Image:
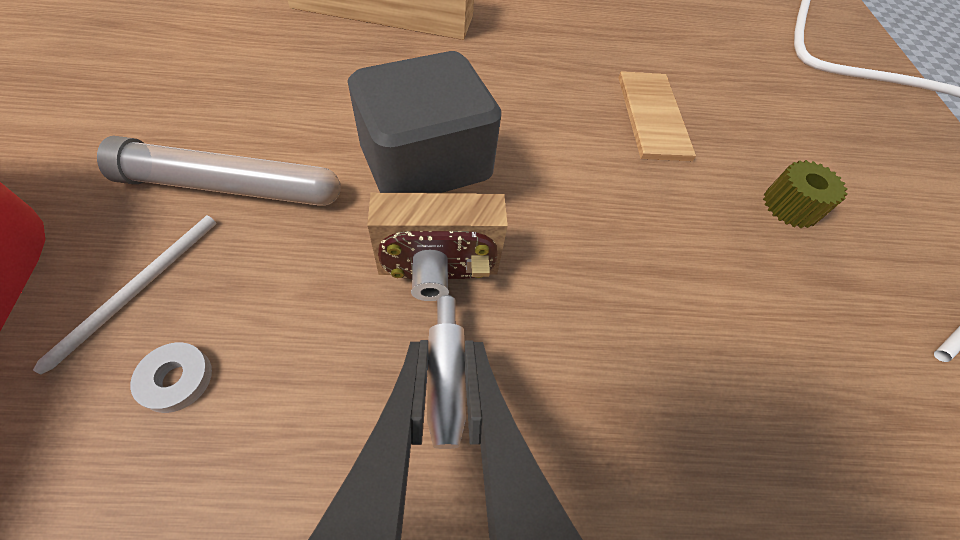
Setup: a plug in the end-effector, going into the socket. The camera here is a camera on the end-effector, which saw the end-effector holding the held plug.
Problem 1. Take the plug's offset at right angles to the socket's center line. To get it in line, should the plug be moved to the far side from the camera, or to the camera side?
To the camera side, 1.8 mm.
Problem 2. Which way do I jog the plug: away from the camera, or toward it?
toward
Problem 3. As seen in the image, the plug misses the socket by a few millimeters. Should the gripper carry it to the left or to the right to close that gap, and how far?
To the left, 5.1 mm
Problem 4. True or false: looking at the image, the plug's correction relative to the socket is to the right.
False
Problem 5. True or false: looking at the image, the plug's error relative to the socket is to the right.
True
